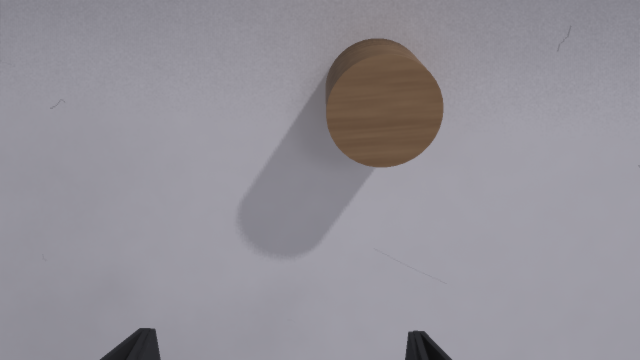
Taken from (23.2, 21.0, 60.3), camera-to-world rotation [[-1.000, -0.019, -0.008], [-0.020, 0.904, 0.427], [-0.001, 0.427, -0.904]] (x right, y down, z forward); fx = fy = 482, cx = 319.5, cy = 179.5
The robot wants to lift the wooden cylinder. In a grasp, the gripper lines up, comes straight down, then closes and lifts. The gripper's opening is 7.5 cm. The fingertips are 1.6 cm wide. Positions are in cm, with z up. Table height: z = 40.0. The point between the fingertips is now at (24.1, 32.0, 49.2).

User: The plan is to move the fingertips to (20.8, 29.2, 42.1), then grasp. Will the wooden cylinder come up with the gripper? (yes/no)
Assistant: no
